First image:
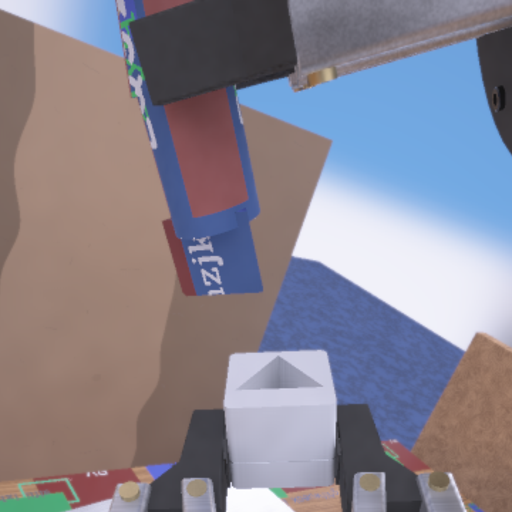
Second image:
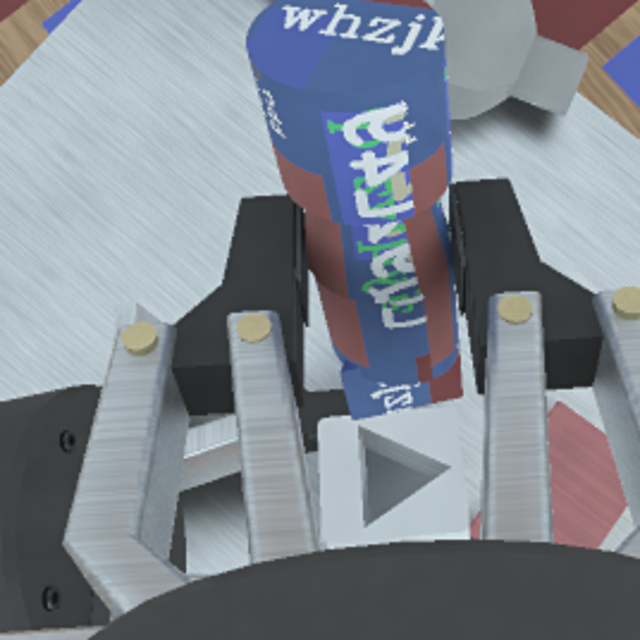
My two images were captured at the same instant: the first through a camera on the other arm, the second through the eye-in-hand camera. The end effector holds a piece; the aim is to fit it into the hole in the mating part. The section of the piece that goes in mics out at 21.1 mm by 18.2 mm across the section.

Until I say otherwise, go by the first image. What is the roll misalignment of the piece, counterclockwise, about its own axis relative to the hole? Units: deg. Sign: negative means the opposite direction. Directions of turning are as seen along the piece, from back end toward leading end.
-23

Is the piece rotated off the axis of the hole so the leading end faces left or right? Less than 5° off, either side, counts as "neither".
right

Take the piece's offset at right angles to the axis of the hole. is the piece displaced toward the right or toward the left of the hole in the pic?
toward the left

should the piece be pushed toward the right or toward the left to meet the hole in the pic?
toward the right

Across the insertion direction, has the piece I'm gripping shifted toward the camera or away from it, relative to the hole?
It has shifted away from the camera.
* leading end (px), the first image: (233, 284)
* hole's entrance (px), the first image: (279, 376)
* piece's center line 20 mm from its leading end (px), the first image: (212, 196)
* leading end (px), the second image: (401, 383)
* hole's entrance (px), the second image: (391, 472)
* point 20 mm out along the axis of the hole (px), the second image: (383, 440)
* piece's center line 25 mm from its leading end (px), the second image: (388, 306)
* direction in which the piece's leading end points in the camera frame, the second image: [0.11, 0.64, 0.76]
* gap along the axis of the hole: 22.5 mm
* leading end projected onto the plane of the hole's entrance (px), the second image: (408, 424)
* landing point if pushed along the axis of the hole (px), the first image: (240, 370)

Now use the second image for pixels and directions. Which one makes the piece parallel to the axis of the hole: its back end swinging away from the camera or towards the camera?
towards

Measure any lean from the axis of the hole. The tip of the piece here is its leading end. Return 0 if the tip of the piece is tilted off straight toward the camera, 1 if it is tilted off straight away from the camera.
0
